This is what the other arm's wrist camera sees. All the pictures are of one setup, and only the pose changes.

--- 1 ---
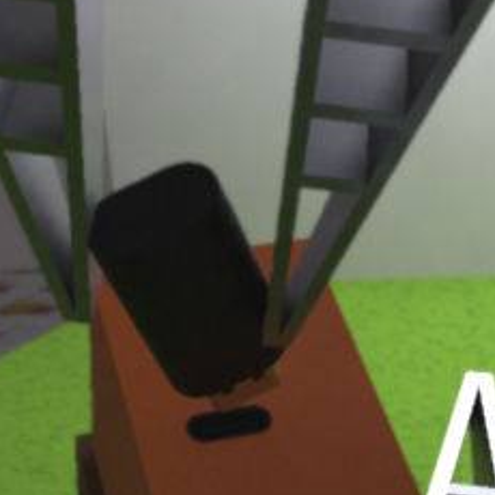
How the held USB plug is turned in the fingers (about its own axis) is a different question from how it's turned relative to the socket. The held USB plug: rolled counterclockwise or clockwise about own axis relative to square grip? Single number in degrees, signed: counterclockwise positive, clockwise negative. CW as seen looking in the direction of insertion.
26
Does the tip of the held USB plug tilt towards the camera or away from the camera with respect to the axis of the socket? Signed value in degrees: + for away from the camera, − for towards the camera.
7
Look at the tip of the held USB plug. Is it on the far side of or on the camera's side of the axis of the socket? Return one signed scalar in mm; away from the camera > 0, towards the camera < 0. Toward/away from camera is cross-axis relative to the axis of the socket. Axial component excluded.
0.8
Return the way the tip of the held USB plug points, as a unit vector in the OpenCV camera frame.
[0.26, 0.55, 0.80]

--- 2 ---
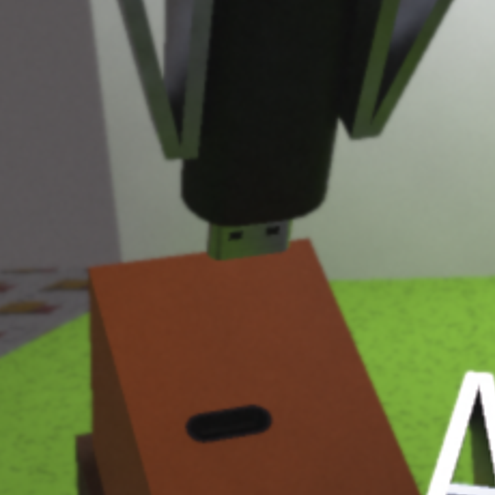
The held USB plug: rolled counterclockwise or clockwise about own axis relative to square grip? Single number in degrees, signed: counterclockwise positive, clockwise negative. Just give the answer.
0
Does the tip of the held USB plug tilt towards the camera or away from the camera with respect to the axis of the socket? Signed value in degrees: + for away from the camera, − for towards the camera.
0
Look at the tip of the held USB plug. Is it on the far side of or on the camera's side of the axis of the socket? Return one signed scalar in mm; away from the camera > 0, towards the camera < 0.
0.0
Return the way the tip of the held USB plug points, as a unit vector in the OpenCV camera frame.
[-0.10, 0.64, 0.76]

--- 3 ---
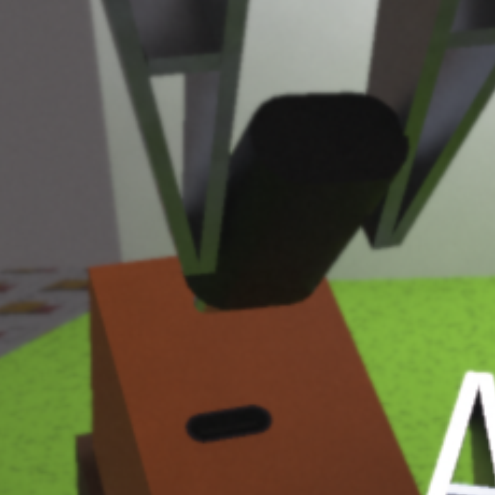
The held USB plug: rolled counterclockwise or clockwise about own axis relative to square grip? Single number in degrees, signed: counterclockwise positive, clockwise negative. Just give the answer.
-1
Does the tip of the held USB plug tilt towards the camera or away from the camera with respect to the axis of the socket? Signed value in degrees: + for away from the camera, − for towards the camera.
18
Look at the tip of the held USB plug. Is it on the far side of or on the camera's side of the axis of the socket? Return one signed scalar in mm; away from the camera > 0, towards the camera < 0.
-1.1
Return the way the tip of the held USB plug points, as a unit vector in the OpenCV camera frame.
[-0.29, 0.35, 0.89]

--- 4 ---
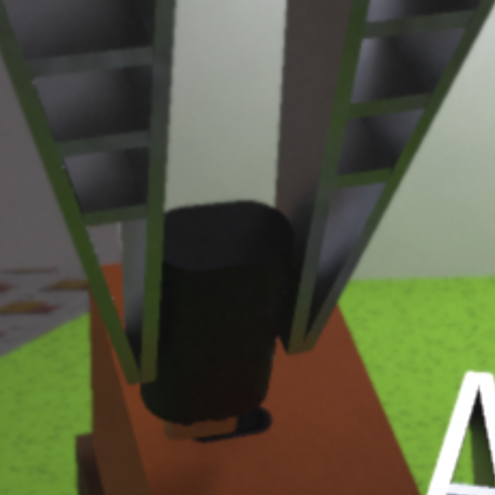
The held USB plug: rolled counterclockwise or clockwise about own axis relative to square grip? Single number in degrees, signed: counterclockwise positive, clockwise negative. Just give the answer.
-4
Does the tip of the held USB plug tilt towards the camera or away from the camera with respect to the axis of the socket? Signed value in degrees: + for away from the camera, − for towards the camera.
3
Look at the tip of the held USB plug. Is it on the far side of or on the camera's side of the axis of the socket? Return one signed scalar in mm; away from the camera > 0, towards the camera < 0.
-2.2
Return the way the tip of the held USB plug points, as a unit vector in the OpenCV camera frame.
[-0.12, 0.60, 0.79]

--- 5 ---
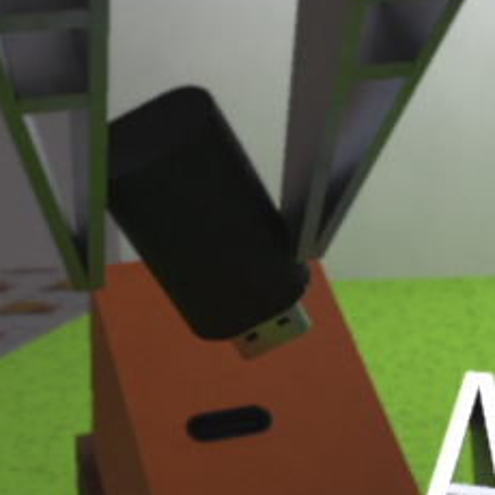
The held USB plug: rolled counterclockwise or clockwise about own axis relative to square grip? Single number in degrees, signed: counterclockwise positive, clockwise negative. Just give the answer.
-1
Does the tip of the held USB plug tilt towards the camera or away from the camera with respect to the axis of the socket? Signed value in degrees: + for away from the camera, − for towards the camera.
5
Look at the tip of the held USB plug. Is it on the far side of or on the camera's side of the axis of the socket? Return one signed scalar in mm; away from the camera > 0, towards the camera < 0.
1.7
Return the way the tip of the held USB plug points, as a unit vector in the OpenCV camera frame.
[0.36, 0.57, 0.74]

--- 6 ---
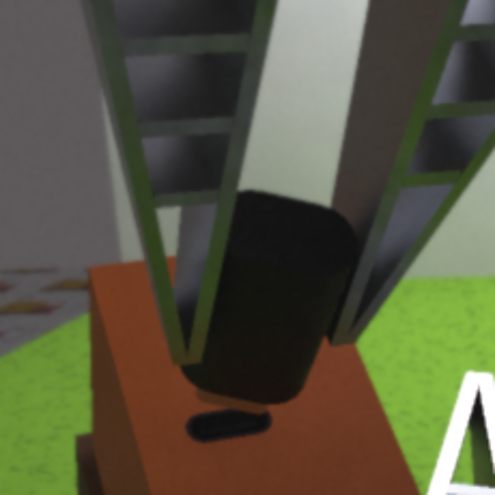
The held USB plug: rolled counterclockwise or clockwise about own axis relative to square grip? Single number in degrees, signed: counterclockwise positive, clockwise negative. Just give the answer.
-22
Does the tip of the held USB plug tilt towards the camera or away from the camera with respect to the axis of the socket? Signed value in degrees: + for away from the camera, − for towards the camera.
10
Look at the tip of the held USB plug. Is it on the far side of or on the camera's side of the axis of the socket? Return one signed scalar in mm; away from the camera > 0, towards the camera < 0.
-0.3
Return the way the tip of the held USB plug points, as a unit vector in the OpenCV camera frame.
[-0.19, 0.49, 0.85]

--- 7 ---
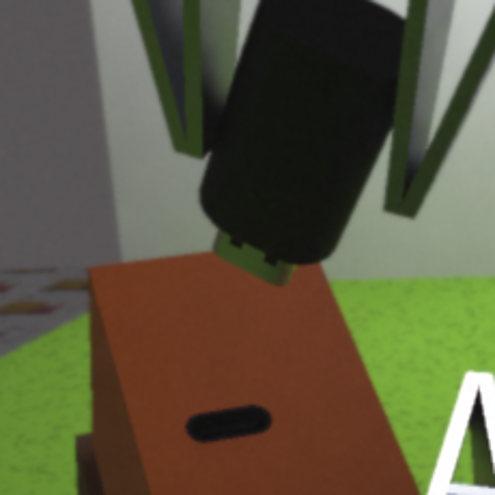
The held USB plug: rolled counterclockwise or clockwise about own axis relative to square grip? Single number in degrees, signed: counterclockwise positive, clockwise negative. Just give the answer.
-1
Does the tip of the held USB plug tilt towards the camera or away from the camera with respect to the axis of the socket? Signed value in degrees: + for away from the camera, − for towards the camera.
7
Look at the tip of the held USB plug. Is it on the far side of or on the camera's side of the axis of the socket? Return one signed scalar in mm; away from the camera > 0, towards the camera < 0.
-1.3
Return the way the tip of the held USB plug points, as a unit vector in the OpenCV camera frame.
[-0.25, 0.52, 0.81]

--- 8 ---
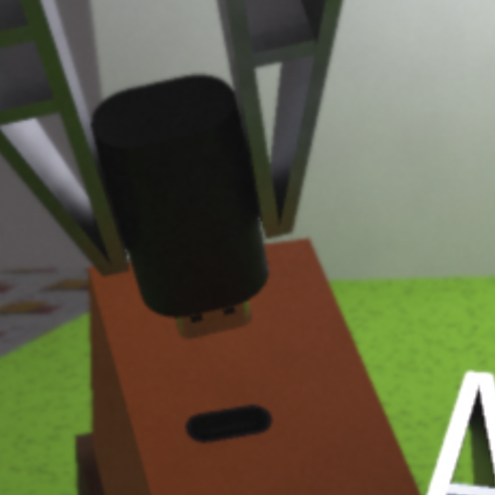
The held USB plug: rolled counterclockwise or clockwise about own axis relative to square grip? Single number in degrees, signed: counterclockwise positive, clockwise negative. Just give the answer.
0
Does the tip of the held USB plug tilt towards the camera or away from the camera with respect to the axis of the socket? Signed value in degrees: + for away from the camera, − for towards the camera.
4
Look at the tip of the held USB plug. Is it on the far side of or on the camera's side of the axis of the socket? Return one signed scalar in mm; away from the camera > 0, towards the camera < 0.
5.8
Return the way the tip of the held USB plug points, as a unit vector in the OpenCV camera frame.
[0.11, 0.59, 0.80]
